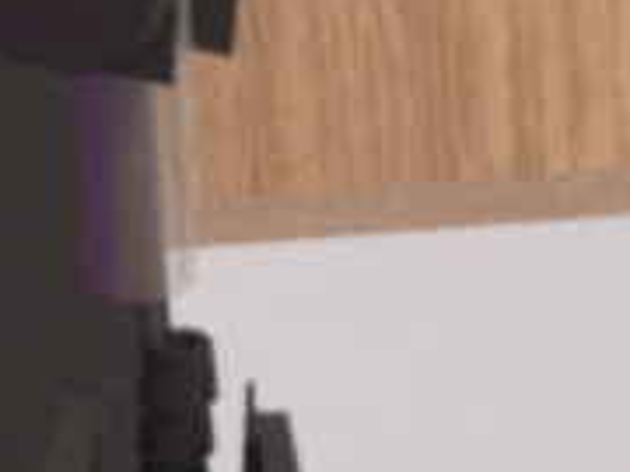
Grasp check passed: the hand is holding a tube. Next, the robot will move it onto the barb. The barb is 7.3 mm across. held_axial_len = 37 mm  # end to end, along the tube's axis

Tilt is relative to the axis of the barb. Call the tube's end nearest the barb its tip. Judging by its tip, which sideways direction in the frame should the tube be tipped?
Left
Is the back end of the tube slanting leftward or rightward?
It slants leftward.
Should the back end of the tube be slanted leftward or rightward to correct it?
It should be slanted rightward.
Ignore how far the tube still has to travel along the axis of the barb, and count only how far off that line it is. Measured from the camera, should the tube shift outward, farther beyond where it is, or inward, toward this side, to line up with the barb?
Inward
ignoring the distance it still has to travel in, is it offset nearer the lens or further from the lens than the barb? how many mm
further from the lens, 10 mm
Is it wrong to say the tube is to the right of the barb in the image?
Yes
